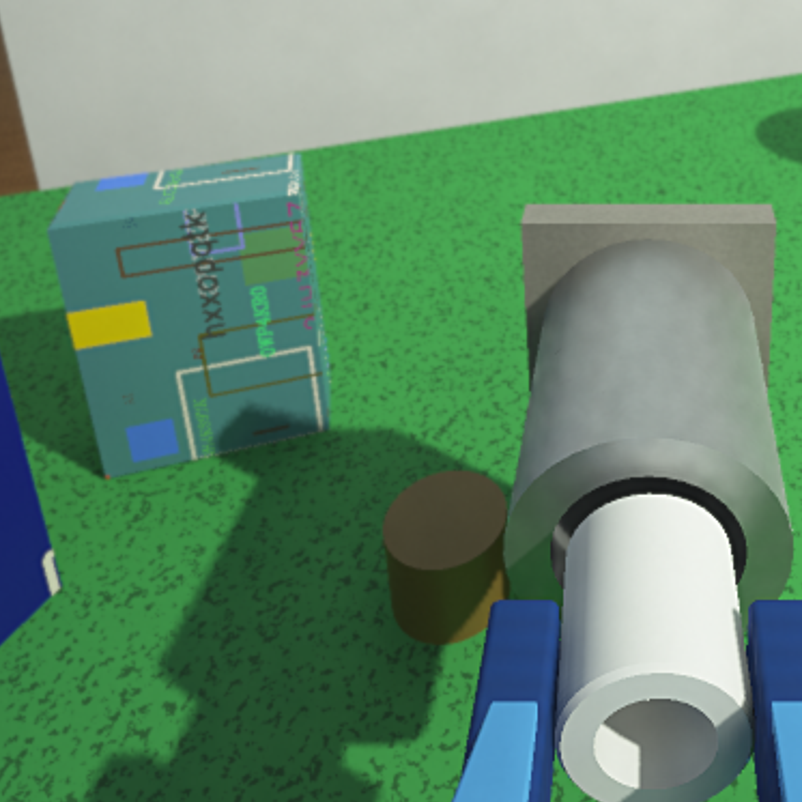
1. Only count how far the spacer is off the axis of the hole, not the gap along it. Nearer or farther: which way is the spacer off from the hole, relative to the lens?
Nearer
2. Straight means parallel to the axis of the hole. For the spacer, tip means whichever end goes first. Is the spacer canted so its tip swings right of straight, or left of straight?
Left
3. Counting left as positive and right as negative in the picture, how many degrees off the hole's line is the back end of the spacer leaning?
-2°
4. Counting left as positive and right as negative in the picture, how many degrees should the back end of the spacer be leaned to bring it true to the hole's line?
2°
